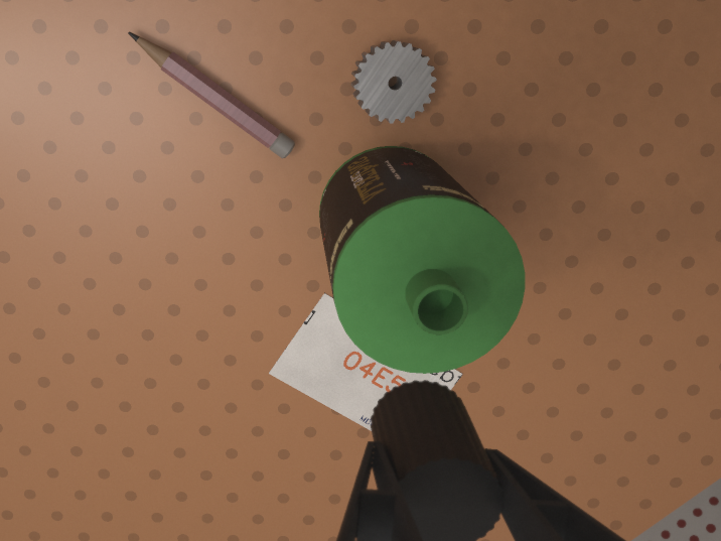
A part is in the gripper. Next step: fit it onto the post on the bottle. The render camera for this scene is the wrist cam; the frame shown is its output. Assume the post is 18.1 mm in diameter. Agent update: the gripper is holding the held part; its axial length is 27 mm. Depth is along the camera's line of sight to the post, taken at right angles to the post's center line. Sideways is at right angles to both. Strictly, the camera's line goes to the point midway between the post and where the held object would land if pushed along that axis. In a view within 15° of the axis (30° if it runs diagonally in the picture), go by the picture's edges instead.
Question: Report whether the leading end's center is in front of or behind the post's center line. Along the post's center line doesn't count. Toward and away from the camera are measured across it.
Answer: Behind
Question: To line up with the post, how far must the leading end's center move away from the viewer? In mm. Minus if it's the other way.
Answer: -2
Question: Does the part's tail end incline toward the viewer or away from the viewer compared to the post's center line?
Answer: Away
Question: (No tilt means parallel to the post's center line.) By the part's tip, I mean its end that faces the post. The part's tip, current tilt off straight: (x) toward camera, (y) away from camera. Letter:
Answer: x
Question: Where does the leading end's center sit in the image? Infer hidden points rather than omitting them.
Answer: (418, 421)
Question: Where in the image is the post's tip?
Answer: (440, 310)
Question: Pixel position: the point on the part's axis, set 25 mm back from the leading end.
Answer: (444, 498)
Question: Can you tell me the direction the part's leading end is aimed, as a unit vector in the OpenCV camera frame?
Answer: [0.01, -0.28, 0.96]
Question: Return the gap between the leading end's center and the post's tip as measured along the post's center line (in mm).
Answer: 43 mm
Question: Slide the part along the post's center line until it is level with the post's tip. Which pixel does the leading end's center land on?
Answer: (389, 336)
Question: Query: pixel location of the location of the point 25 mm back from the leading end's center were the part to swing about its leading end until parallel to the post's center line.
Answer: (443, 494)
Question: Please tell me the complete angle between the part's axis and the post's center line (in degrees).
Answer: 3°
